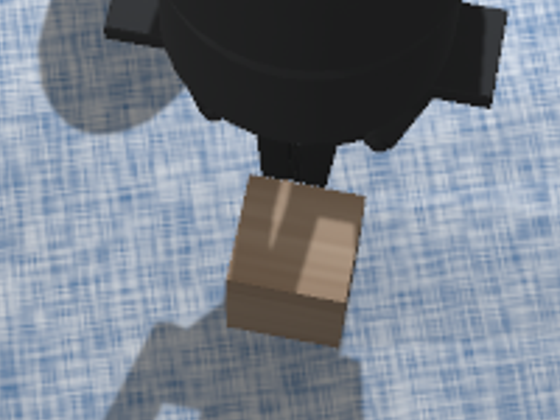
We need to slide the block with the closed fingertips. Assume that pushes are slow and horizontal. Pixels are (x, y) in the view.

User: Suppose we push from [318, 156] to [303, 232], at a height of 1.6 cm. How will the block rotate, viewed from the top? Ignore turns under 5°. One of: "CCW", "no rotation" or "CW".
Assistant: no rotation
